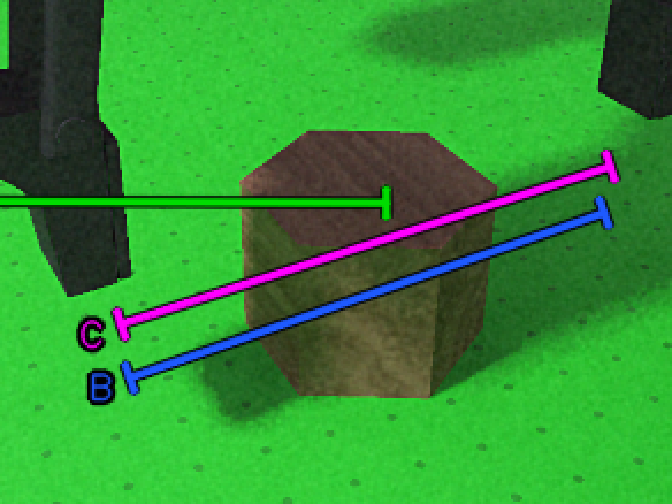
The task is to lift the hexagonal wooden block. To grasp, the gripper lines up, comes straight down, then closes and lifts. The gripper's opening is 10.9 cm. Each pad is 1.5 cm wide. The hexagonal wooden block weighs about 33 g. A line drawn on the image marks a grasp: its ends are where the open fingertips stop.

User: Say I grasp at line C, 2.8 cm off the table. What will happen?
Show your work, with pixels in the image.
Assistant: Open fingertips: (121, 324) and (610, 166)
Way in: clear.
The fingers overlap it by 0.7 cm from their tips.
Width at the pads: 4.2 cm
Once gripped, the pads press on it head-on.
Weight: about 33 g
Center of mass: (365, 257), 0.9 cm horizontally from the middle of where it's gripped
The pads can hold that.
Answer: It's held firmly, and lifts cleanly.
